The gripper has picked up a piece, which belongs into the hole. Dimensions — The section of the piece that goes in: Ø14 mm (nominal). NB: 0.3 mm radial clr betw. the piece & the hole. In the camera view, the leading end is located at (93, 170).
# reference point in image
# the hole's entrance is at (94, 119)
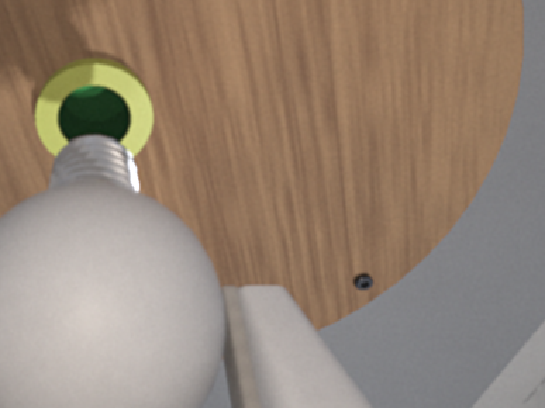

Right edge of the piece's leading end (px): (134, 171)
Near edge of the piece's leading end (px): (94, 134)
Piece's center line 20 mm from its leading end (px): (91, 249)
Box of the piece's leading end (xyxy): [52, 134, 134, 204]
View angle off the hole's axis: 26.0°
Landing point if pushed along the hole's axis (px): (94, 119)
